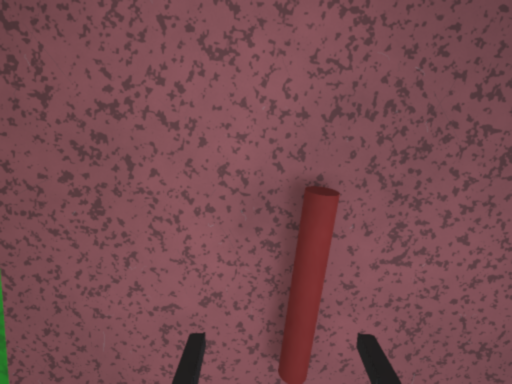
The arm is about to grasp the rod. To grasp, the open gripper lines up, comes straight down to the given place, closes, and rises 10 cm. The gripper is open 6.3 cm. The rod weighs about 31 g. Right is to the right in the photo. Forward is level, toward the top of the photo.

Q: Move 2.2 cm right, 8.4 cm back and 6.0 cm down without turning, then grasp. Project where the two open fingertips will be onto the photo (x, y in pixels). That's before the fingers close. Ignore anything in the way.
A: (258, 376) and (351, 376)

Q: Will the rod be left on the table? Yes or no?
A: Yes
